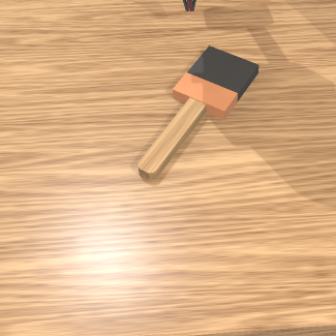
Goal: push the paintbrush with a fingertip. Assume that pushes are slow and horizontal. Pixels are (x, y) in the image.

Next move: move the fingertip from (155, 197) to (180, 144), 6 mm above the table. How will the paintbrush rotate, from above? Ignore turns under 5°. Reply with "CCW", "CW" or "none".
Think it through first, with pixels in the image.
In the image, it goes mostly up.
The center of mass is at (202, 100).
The push's line passes through the center of mass.
Pushing up, through the center of mass, slides it with almost no turn.
Answer: none
